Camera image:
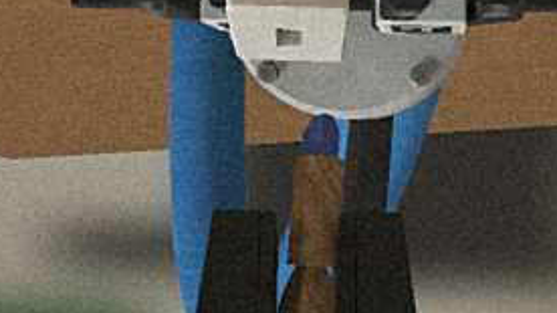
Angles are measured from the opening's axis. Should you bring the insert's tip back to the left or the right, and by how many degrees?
The left, 3.3°
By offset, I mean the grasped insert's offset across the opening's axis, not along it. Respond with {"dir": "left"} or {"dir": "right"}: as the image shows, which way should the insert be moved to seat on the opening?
{"dir": "left"}
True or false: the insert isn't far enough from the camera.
False
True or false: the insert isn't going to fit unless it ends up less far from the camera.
True
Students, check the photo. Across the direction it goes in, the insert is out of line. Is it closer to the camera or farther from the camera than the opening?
Farther
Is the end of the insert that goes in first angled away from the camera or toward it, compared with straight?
toward
